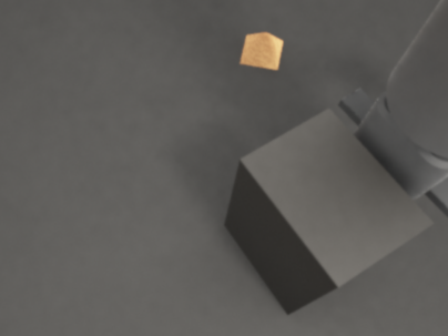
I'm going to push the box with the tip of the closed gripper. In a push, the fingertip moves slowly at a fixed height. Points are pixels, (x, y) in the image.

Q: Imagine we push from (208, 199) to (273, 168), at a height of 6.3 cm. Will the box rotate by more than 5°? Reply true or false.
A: true
